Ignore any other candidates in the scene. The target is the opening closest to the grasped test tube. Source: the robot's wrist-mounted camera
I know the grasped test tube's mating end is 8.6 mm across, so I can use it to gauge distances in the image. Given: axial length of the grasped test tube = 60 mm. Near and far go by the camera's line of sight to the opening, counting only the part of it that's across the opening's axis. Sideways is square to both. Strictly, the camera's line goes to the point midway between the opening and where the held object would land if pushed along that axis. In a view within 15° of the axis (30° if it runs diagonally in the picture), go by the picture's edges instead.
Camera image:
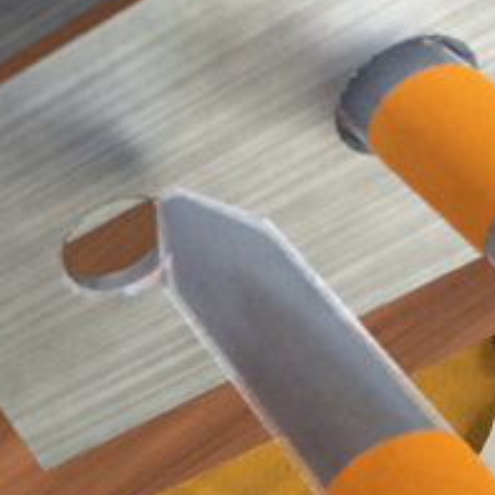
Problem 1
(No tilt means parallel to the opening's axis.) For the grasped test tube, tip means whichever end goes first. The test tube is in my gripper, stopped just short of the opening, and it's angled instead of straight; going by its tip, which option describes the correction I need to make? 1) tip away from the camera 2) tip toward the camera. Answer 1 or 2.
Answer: 1
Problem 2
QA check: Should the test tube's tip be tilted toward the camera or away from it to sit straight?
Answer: The tip should be tilted 6° away from the camera.
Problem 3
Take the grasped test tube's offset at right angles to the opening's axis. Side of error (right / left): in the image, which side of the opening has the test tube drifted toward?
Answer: Right
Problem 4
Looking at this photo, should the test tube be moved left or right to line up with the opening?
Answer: It should be moved left.
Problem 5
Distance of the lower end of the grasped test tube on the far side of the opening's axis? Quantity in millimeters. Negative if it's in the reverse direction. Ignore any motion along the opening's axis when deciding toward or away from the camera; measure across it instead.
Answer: -4.5
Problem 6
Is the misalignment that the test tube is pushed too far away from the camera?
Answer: No
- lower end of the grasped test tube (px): (169, 198)
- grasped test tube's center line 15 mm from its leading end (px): (271, 325)
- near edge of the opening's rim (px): (95, 215)
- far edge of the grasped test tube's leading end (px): (174, 206)
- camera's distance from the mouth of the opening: 12.6 cm
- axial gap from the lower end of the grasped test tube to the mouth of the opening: 2.8 mm
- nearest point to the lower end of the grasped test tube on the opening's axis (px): (135, 269)
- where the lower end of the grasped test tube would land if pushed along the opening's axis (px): (154, 179)
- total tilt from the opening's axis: 6 deg
